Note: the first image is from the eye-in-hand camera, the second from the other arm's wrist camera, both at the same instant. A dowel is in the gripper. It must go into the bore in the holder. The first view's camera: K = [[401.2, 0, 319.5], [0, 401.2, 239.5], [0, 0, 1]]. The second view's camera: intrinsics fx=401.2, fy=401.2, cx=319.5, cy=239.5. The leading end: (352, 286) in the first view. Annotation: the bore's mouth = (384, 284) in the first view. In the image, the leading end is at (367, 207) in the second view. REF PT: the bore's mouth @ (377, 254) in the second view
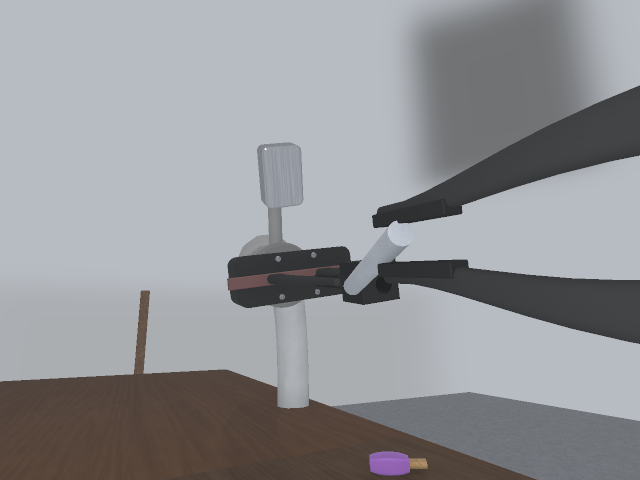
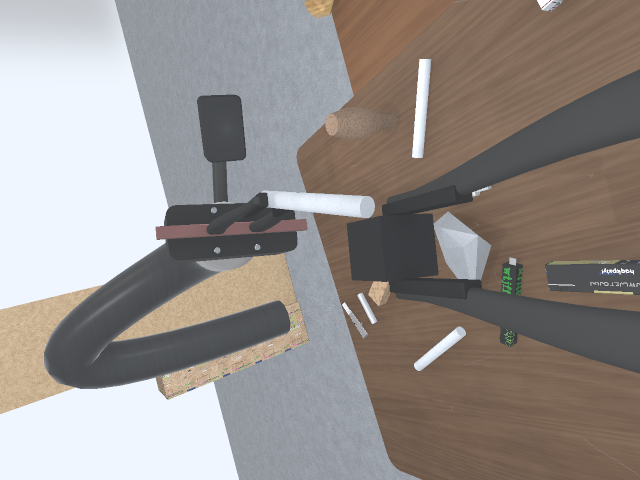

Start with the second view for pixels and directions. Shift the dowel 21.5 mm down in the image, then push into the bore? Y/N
No. Tilt the dowel's back end 13° down in the image and 16° farther from the camera, pivoting on its leading end. Then make that move, and guide it straight in.
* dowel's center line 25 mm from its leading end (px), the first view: (363, 274)
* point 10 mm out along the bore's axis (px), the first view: (394, 284)
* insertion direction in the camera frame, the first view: [-0.38, 0.07, 0.92]
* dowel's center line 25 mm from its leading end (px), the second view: (329, 204)
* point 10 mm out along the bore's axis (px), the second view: (365, 255)
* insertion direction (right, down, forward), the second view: [0.39, -0.07, -0.92]
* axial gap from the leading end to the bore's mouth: 1.9 mm
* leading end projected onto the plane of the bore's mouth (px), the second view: (369, 206)
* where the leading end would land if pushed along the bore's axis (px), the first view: (350, 286)

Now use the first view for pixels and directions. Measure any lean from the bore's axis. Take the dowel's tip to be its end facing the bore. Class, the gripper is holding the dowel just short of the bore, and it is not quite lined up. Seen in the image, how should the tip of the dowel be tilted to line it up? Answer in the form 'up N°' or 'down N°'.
up 14°

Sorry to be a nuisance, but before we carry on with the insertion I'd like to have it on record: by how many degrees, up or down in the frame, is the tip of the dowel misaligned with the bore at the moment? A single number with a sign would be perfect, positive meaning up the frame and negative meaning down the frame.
-14°

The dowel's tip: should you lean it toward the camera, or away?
toward
